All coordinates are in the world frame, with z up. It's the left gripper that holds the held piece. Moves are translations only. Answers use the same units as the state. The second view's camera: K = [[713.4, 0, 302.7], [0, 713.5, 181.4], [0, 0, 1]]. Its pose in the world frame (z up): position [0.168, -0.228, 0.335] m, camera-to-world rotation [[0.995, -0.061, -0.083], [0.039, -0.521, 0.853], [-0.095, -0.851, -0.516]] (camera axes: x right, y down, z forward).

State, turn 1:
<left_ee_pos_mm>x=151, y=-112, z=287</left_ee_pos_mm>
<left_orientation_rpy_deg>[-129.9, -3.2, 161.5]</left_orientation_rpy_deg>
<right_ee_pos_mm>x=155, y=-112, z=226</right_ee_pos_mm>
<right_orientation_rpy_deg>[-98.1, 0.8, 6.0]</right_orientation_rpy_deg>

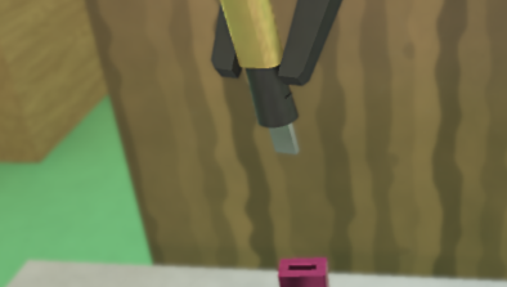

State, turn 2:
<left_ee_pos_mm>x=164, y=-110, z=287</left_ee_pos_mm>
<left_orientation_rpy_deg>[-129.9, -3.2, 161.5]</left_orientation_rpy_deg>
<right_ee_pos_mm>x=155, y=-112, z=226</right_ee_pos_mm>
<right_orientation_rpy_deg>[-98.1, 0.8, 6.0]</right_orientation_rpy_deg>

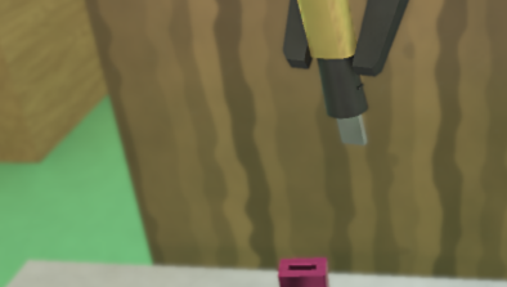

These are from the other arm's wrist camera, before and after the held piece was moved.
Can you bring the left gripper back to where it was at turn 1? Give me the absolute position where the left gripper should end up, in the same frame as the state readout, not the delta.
x=151, y=-112, z=287
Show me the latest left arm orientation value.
[-129.9, -3.2, 161.5]
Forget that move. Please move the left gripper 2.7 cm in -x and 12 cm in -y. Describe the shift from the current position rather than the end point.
x=-27, y=-120, z=0
